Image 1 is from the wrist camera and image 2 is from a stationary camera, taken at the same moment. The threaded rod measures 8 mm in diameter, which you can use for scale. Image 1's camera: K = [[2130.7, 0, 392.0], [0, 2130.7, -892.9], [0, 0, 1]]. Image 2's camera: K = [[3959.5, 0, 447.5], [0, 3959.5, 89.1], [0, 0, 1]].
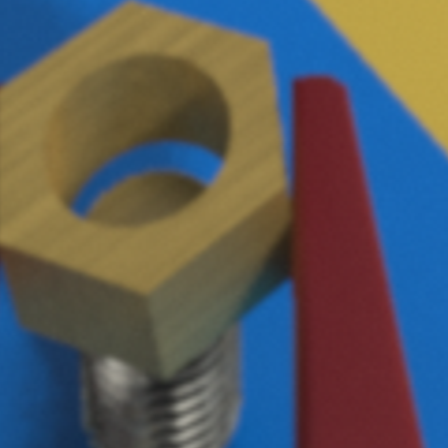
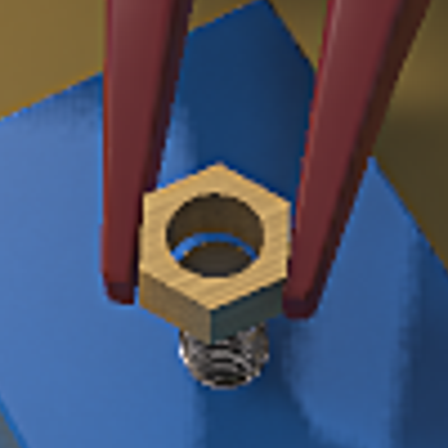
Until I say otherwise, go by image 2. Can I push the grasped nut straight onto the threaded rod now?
Not yet. Tilt the grasped nut's top 5.4° left, pivoting on its lower end. Then push it straight on.

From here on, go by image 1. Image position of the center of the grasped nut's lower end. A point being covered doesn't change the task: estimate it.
[156, 226]

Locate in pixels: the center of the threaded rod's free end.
[156, 242]

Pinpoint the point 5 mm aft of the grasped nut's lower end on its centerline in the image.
[142, 161]

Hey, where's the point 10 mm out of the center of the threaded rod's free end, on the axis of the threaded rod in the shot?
[150, 109]

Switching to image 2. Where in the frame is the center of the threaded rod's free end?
[214, 276]

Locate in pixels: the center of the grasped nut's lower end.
[213, 274]

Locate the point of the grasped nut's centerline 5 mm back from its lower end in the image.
[214, 246]

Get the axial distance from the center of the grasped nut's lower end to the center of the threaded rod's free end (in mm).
0.8 mm

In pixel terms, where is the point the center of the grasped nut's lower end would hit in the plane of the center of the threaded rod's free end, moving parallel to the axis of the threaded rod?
[214, 279]

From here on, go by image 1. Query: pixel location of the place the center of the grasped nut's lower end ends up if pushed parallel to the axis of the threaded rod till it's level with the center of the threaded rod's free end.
[156, 237]
